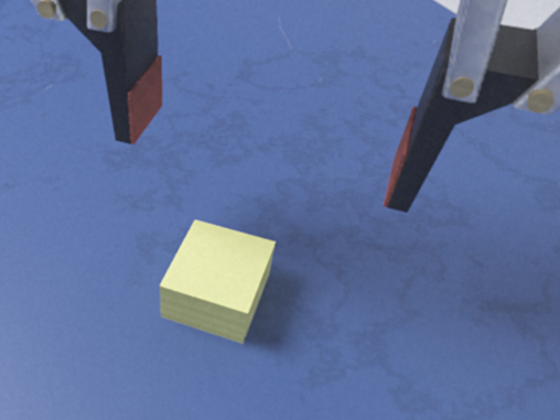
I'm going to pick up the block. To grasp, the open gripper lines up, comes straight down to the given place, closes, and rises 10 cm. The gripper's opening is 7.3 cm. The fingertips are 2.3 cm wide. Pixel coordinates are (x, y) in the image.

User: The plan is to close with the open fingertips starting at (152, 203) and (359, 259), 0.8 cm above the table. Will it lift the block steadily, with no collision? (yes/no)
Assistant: no
